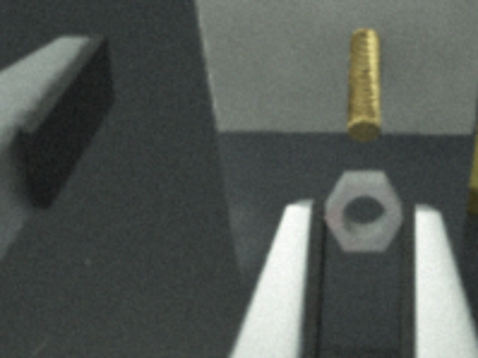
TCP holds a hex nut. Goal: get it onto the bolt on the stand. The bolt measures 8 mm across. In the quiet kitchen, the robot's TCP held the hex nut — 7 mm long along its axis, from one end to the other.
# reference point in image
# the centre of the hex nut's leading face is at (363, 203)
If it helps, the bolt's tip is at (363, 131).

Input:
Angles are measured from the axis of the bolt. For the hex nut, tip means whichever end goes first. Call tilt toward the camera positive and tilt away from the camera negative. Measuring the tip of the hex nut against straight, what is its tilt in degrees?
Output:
-33°

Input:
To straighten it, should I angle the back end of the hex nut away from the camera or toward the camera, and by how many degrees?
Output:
Away from the camera, 33 degrees

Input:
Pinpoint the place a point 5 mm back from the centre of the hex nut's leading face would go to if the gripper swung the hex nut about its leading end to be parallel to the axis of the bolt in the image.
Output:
(363, 226)

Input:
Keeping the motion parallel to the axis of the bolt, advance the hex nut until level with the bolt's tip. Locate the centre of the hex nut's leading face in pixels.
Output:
(365, 99)

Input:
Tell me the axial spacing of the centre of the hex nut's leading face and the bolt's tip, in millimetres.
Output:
27 mm

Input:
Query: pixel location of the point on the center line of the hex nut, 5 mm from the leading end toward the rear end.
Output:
(364, 213)

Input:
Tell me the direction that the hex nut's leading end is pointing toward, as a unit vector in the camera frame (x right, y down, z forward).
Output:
[-0.01, -0.12, 0.99]

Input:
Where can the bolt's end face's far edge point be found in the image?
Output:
(363, 142)

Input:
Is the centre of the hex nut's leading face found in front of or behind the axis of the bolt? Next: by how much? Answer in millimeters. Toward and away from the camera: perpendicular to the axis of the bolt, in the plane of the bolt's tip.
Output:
in front, 10 mm

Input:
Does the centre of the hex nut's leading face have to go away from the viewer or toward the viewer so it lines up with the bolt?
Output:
away

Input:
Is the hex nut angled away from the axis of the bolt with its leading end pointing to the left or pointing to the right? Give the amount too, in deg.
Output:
left, 2 deg

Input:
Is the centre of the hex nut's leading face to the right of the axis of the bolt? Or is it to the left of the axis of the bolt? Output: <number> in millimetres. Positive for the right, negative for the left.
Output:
0
